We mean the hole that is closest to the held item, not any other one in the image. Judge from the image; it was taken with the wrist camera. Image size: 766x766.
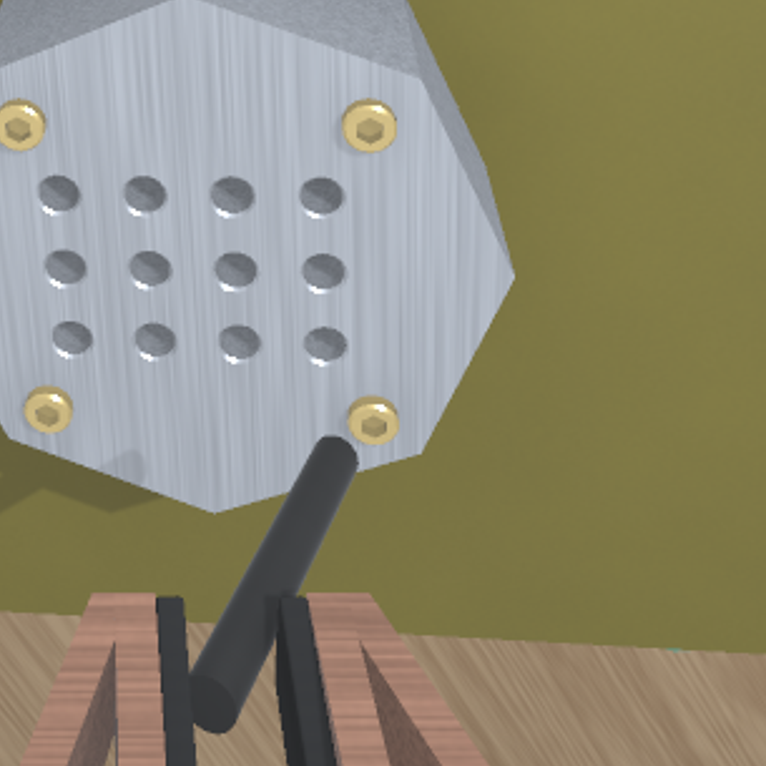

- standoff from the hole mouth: 31.0 mm
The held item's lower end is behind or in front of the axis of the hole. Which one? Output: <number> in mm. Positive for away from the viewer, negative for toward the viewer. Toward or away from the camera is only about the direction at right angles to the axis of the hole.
-2.6
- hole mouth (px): (323, 273)
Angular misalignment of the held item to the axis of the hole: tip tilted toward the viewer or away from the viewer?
away
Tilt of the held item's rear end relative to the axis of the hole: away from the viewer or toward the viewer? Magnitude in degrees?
toward, 13°
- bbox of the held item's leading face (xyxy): [313, 435, 358, 479]
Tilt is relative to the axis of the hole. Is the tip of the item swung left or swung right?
It's swung right.
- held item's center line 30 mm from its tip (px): (226, 670)
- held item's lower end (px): (335, 457)
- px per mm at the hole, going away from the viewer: 7.3
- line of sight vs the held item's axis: 34°
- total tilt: 22°
